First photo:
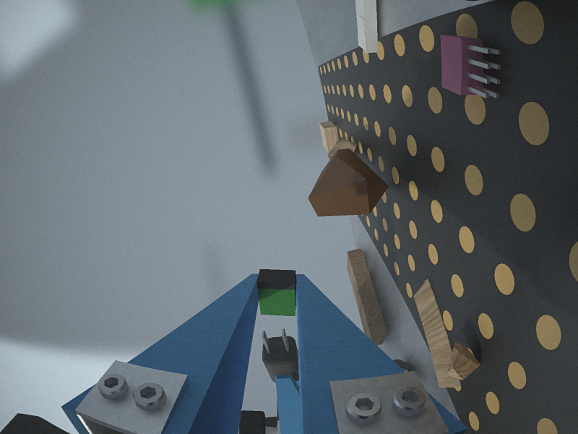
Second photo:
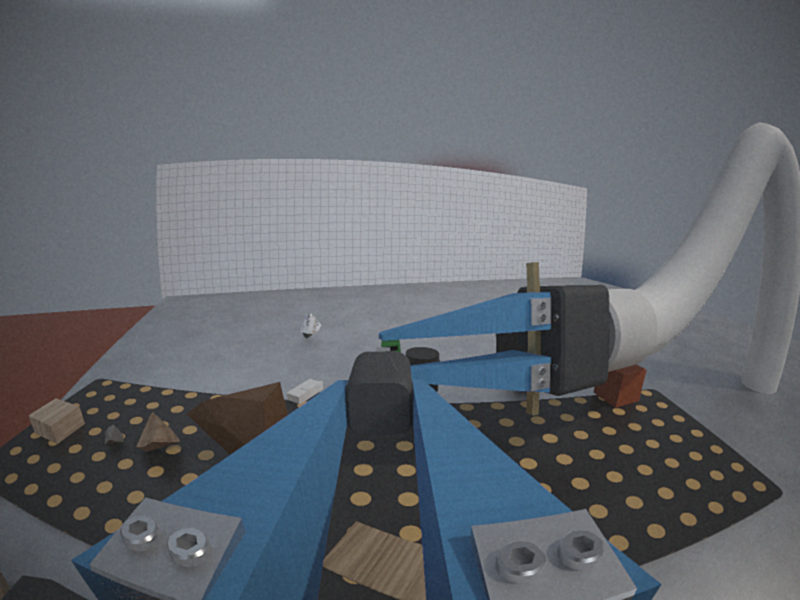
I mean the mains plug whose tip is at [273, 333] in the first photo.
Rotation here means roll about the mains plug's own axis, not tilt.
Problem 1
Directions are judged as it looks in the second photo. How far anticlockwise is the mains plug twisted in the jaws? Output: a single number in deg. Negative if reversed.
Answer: 0
